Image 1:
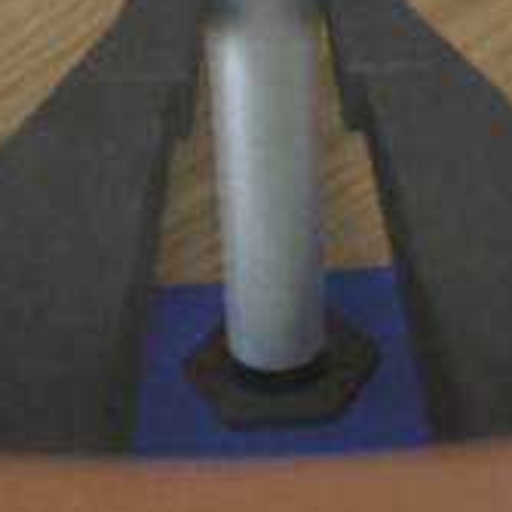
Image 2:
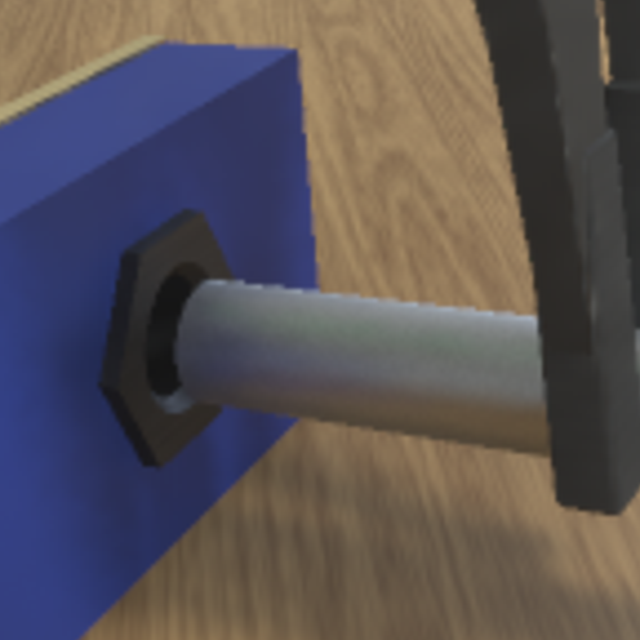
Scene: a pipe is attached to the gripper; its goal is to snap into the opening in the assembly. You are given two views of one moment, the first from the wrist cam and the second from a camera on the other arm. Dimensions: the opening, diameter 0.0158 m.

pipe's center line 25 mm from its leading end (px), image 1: (271, 207)
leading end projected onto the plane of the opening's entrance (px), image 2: (183, 337)
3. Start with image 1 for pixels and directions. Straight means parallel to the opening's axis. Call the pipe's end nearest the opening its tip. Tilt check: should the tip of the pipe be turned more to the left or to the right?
right
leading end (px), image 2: (208, 340)
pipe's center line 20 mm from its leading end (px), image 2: (343, 359)
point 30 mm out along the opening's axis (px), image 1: (261, 199)
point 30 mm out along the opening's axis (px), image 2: (393, 364)
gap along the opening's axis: 3.8 mm
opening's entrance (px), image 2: (182, 336)
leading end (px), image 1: (276, 338)
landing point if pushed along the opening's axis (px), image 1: (278, 356)
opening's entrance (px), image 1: (279, 357)
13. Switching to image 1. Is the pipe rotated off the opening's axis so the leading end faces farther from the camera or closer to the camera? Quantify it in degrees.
2° farther
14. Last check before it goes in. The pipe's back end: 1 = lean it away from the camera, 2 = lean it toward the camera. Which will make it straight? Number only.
1
